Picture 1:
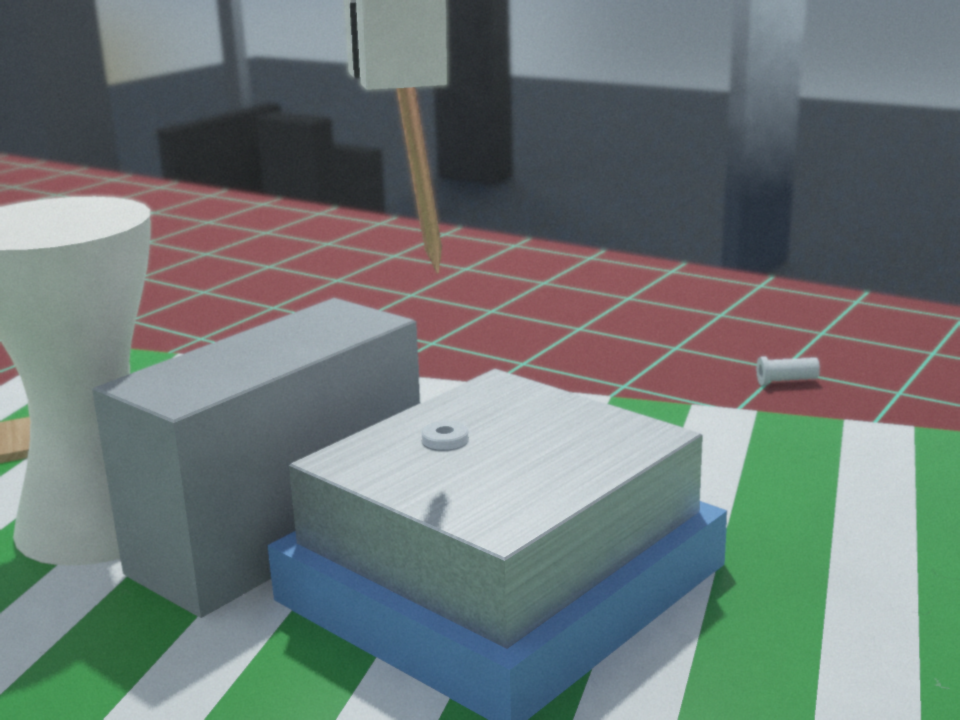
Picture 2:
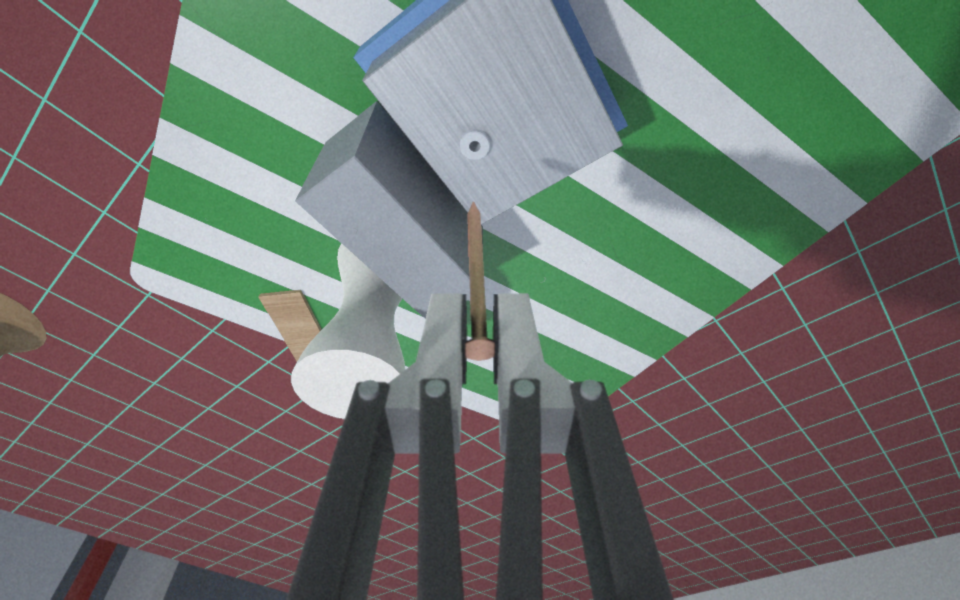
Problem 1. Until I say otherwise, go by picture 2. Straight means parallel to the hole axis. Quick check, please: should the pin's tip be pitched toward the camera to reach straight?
No
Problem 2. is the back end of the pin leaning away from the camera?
yes
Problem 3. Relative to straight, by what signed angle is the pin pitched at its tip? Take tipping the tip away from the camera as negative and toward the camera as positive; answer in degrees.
+7°
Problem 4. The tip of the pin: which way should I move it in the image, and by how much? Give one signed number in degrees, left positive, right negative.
-2°
